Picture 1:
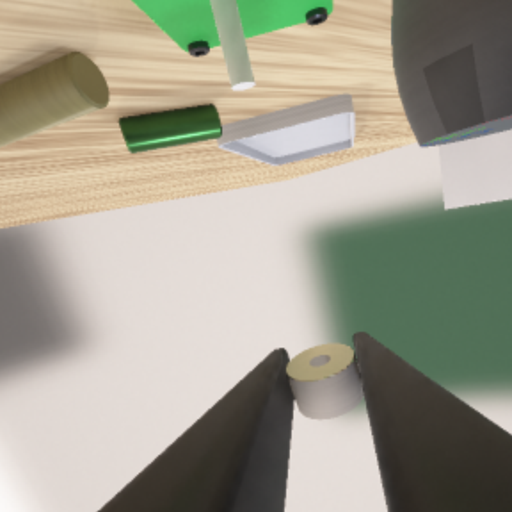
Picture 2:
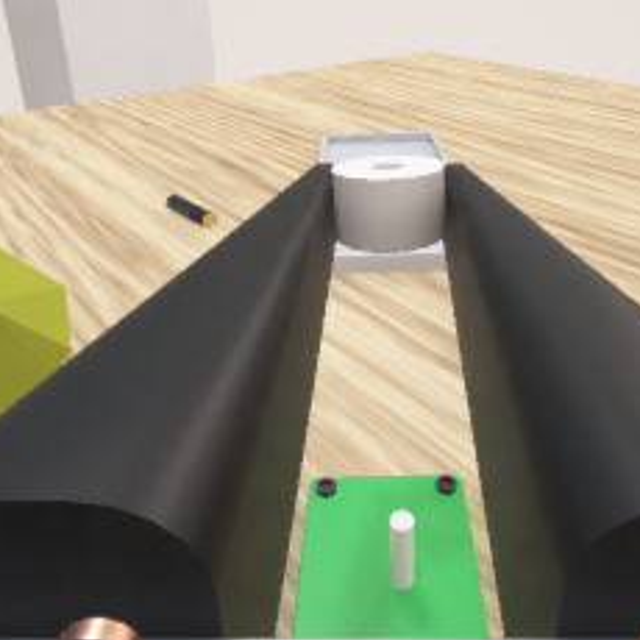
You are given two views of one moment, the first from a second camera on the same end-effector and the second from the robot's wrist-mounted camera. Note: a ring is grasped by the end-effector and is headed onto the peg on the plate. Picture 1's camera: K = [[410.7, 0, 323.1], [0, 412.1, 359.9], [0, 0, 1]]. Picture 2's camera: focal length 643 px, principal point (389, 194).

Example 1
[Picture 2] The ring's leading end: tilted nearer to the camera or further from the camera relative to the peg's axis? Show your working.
If it were straight, the ring would be seen about 65° from end-on
It's seen about 72° from end-on
Its tail end leans 72 - 65 = 7° further from the camera, so its leading end points nearer to the camera
Final answer: nearer
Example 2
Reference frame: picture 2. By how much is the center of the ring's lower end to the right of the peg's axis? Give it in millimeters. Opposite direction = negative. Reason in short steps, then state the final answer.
Leading end at (390, 235), peg at (402, 520)
Gap along the axis ≈ 77.5 mm
Pushed straight on, it lands at (390, 508)
Its miss has a component of 11.4 px to the left
Scale that way ≈ 3.92 px/mm
Offset = 11.4 / 3.92 = 2.9 mm
Final answer: -2.9
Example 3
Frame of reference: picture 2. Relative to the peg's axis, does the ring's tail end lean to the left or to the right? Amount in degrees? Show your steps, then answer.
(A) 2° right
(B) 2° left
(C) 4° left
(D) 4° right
Leading end at (390, 235)
10 mm back along its center line: (388, 189)
If it were straight, that would be at (390, 191)
The difference has a component of 2.0 px to the left
At about 4.79 px/mm, that's 2.0 / 4.79 = 0.4 mm
Its tail end leans asin(0.4 / 10) = 2° that way, so its leading end points to the right
Final answer: B
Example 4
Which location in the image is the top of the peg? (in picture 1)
(243, 86)
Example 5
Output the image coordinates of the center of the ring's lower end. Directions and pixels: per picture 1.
(319, 360)
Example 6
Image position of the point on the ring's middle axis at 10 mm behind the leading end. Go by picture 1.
(327, 385)
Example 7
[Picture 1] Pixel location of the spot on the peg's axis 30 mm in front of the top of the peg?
(273, 210)
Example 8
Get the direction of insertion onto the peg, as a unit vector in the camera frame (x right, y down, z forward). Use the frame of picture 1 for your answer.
[-0.21, -0.91, -0.36]
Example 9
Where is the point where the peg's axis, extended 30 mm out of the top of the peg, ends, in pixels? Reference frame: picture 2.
(402, 425)
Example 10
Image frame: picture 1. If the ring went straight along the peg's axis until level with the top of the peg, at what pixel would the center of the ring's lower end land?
(256, 87)
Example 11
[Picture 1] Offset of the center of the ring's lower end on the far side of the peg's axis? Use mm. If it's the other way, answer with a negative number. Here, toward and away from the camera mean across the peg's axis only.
3.4
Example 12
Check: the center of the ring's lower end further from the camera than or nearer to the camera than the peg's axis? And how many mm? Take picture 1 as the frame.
3.4 mm further
